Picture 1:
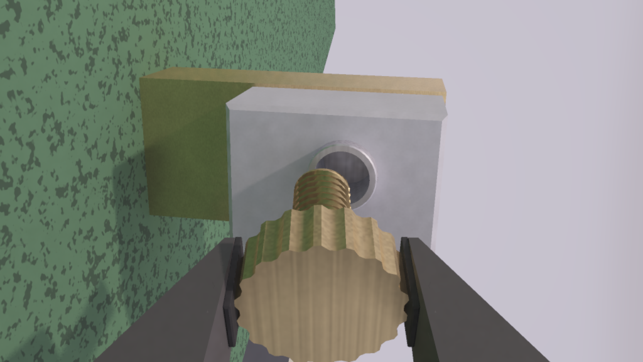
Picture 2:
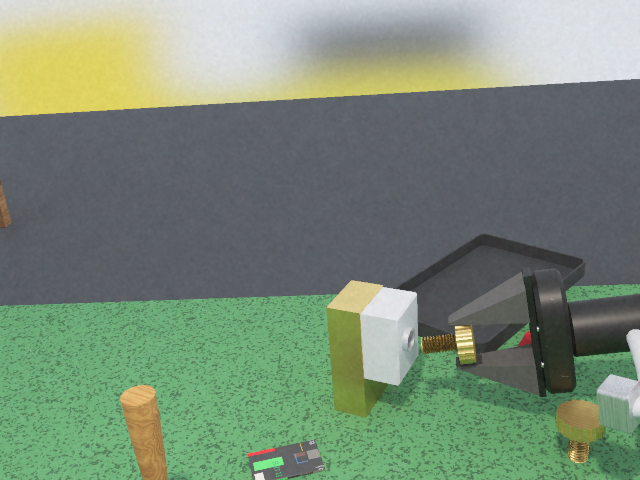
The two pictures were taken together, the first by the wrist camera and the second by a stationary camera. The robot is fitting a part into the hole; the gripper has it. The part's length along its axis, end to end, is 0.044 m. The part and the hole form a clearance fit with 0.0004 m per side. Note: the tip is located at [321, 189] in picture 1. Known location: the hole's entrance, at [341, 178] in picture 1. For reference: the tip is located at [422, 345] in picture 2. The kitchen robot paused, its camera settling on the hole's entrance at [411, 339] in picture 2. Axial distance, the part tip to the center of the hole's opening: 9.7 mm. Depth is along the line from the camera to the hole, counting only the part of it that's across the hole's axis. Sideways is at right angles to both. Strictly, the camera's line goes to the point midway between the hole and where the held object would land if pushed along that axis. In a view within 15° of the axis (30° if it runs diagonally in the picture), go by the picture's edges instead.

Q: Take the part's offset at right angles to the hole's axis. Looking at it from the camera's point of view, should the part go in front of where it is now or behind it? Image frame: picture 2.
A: front
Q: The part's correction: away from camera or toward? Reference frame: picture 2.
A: Toward the camera.
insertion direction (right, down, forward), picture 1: [0.15, -0.31, 0.94]
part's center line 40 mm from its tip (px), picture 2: [468, 340]
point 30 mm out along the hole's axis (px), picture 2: [444, 346]
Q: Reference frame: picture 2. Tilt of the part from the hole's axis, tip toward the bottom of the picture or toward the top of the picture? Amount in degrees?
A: down, 17°
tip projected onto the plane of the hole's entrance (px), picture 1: [326, 179]
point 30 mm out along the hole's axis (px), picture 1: [327, 216]
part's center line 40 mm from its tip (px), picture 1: [321, 296]
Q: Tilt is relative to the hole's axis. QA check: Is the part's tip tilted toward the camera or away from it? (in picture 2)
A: The tip is tilted 10° toward the camera.
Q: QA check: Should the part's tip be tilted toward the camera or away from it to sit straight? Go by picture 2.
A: The tip should be tilted 10° away from the camera.
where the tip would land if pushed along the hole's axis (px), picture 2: [411, 343]
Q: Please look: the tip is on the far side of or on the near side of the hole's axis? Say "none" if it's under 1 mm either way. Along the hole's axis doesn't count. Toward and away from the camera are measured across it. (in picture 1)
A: far side
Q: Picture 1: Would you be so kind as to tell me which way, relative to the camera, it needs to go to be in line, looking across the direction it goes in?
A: Toward the camera
